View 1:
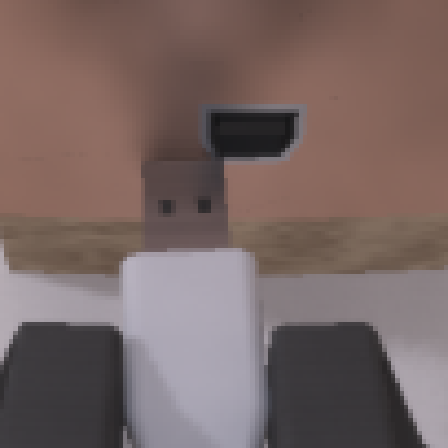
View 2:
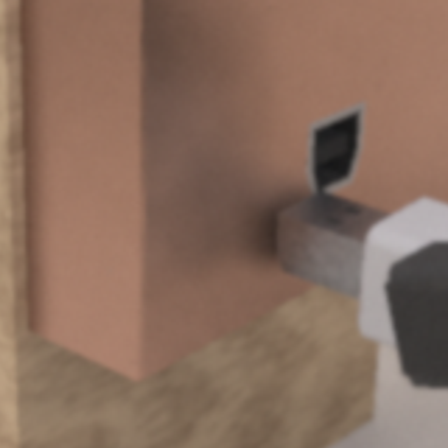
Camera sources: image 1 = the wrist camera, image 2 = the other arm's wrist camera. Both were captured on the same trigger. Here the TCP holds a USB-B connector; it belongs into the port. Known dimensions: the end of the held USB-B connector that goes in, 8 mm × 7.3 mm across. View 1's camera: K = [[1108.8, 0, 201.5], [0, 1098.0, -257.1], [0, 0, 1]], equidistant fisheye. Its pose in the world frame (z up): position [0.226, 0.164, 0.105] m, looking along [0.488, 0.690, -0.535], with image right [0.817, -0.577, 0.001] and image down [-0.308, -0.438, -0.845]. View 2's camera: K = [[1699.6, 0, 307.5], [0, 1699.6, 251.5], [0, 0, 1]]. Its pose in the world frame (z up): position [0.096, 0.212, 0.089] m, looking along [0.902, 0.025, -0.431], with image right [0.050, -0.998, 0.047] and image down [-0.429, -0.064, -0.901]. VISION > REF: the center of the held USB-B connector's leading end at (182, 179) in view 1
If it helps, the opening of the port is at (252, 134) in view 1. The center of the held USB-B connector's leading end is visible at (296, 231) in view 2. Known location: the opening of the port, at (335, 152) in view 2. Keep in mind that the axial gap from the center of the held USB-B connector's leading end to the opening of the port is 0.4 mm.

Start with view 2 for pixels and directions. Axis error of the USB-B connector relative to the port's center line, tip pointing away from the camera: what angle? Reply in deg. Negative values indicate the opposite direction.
-3
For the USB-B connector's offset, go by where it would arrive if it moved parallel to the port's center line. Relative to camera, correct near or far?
Far
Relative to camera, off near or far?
Near
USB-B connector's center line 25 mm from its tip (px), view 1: (196, 404)
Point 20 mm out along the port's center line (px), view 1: (258, 314)
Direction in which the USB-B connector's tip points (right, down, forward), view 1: [-0.06, -0.55, 0.84]
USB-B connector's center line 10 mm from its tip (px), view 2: (374, 259)
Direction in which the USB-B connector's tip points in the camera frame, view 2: [-0.82, -0.29, 0.49]
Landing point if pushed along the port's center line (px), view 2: (294, 230)
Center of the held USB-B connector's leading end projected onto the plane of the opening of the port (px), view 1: (182, 176)
